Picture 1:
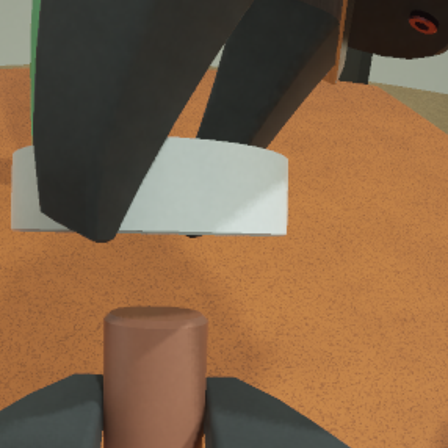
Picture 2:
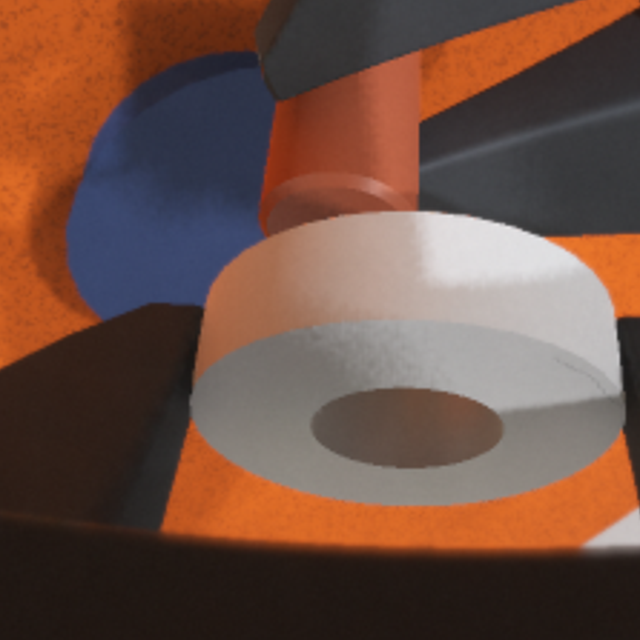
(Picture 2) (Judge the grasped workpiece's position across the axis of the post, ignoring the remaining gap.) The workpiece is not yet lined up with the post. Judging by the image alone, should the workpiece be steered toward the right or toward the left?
Toward the left

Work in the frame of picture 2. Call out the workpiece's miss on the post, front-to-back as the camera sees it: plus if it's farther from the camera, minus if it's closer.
-1.2 mm
